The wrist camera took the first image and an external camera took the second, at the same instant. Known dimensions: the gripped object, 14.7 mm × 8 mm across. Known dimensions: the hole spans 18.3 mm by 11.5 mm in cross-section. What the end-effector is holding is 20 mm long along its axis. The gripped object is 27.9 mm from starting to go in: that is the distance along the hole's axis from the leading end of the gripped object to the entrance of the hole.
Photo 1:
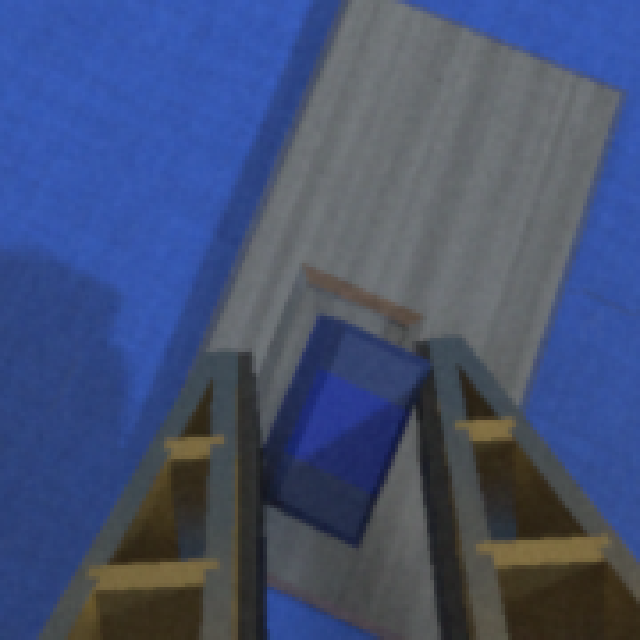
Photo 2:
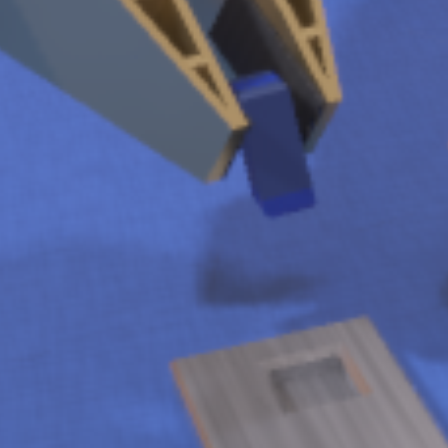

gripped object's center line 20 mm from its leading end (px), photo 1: (349, 432)
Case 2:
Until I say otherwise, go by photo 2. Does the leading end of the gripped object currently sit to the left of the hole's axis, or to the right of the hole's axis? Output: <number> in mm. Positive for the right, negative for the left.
-0.6
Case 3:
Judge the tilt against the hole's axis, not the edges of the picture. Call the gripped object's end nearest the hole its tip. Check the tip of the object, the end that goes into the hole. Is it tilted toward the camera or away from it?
Toward the camera
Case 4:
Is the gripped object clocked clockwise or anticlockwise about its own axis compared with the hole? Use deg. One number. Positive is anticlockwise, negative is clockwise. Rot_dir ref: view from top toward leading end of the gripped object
-1.4
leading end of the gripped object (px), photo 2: (285, 203)
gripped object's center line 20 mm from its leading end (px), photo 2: (255, 83)
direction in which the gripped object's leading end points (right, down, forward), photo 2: [0.19, 0.96, 0.22]
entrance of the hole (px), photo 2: (314, 377)
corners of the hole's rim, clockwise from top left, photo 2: (267, 363), (336, 347), (362, 391), (290, 408)
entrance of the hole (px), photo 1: (327, 386)
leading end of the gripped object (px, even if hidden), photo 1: (325, 414)
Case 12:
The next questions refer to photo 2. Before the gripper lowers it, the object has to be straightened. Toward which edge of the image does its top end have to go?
Right
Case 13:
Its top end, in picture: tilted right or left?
left
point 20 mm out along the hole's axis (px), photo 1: (344, 363)
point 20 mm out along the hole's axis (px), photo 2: (297, 262)
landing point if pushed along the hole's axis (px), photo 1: (304, 438)
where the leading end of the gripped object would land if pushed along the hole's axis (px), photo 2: (308, 363)
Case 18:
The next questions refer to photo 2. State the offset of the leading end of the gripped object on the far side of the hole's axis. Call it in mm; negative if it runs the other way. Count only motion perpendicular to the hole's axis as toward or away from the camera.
5.6
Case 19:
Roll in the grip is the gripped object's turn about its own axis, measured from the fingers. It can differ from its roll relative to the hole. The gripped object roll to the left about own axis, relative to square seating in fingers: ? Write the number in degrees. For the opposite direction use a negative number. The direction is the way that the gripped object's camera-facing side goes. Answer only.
28.0
